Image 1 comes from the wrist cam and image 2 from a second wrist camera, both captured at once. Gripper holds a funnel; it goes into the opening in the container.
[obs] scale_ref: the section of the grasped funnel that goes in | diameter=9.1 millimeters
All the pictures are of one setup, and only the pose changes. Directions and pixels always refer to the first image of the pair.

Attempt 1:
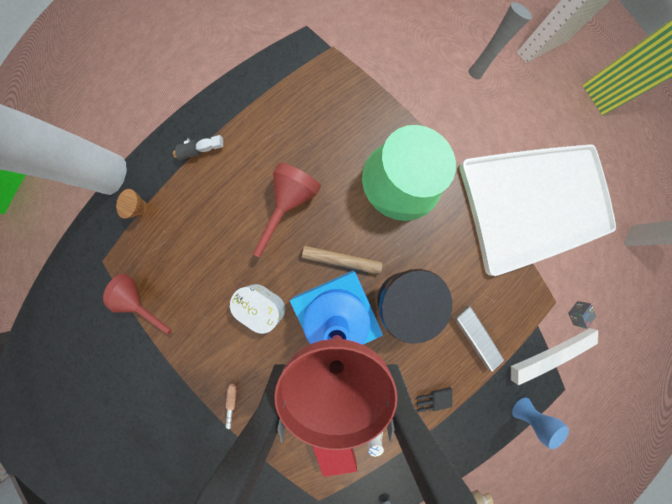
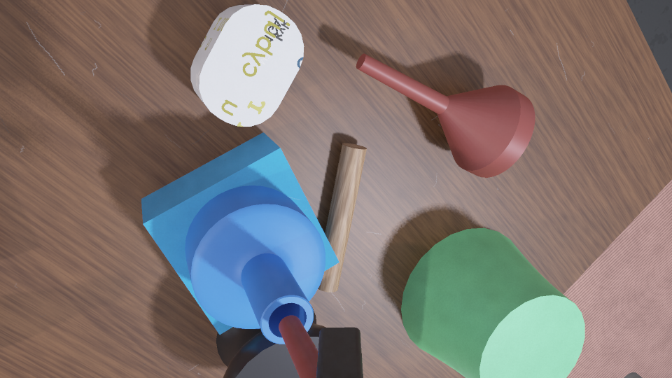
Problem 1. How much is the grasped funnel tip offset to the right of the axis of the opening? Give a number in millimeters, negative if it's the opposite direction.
0.0

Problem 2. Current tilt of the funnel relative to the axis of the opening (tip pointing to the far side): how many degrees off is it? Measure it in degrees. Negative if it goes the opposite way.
0.0

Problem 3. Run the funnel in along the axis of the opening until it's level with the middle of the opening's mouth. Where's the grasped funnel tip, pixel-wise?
[336, 339]

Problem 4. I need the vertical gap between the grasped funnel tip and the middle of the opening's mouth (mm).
3.0 mm

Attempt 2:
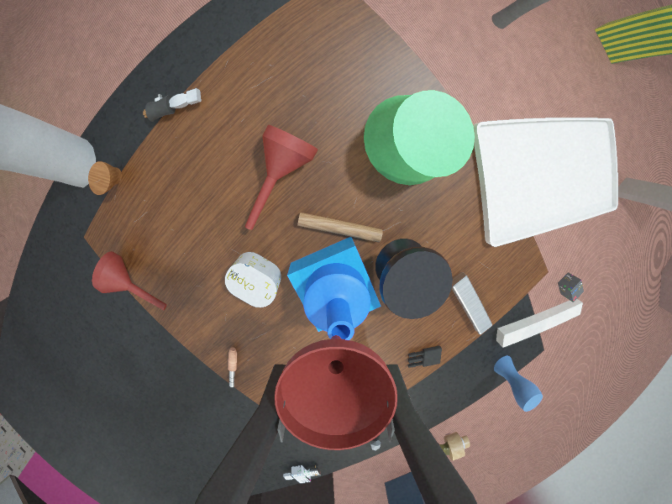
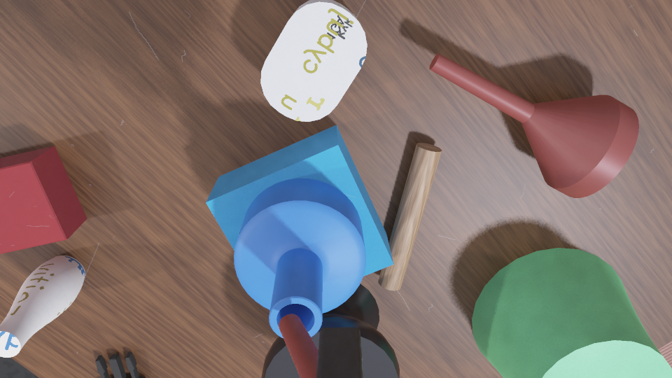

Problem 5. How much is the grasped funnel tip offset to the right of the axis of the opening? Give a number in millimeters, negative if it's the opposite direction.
-3.8

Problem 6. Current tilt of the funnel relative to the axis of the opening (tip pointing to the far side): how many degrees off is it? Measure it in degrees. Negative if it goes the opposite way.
18.9

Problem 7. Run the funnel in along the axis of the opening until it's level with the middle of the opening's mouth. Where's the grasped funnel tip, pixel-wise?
[335, 334]

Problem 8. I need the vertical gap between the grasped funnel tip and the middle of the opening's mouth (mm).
7.4 mm
